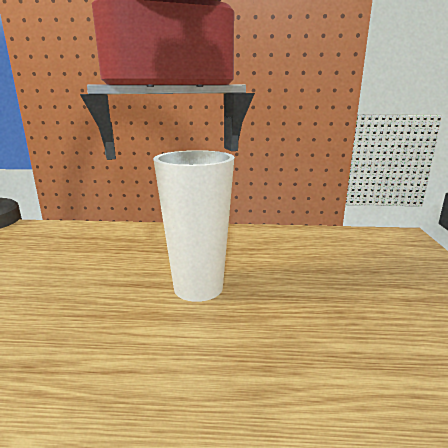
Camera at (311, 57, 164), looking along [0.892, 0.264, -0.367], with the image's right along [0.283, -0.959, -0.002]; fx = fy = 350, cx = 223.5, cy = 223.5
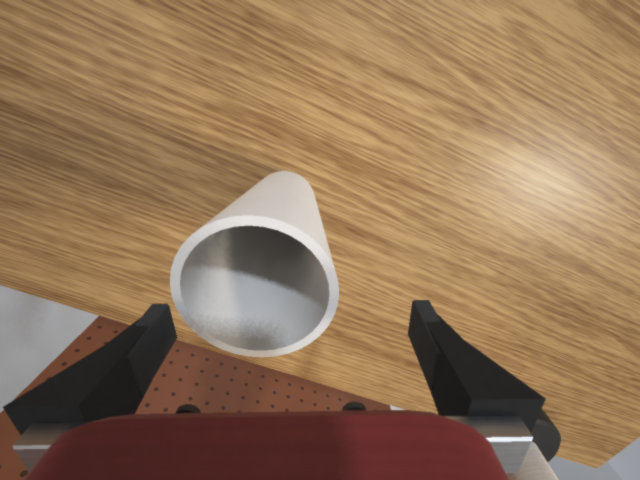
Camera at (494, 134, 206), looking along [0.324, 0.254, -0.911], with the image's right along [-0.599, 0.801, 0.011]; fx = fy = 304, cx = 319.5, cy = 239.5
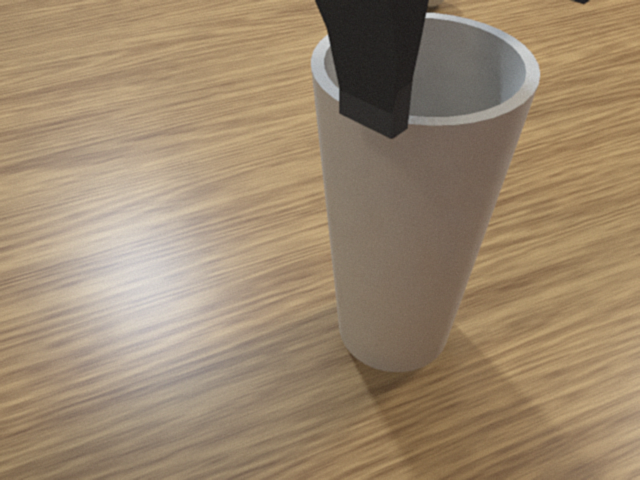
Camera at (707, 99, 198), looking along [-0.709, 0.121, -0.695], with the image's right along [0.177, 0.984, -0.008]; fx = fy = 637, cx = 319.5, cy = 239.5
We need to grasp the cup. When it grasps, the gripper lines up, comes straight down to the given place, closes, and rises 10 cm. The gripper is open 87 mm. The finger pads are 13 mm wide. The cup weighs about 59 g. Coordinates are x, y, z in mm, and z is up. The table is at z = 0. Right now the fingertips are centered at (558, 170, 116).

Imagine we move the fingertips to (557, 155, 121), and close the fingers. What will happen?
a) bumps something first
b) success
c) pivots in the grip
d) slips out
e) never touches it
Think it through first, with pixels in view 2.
Open fingertips: (126, 307) and (384, 303)
Their height above the table: 121 mm
Way in: clear.
Between the pads: nothing. They close 8 mm short of it.
Answer: e

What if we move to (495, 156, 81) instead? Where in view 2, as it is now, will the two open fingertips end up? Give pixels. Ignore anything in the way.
(249, 142) and (468, 140)

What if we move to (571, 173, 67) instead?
(206, 279) and (370, 277)

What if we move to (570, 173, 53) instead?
(216, 264) and (368, 262)
